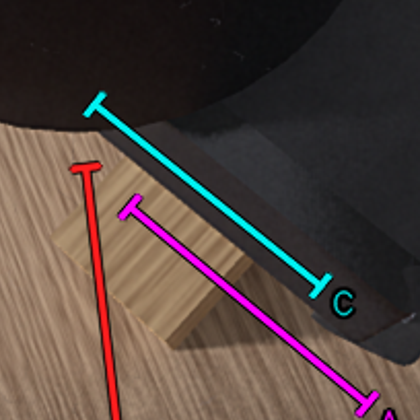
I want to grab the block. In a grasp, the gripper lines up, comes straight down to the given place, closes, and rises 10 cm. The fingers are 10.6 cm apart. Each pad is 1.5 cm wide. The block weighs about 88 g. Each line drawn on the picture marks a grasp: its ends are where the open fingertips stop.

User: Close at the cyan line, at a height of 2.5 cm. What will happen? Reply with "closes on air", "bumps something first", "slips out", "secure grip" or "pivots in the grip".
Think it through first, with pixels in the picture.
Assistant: Open fingertips: (94, 104) and (320, 285)
Way in: clear.
The fingers overlap it by 2.5 cm from their tips.
Width at the pads: 5.1 cm
Once gripped, the pads press on it head-on.
Weight: about 88 g
Center of mass: (169, 238), 2.3 cm horizontally from the middle of where it's gripped
The pads can hold that.
Answer: secure grip
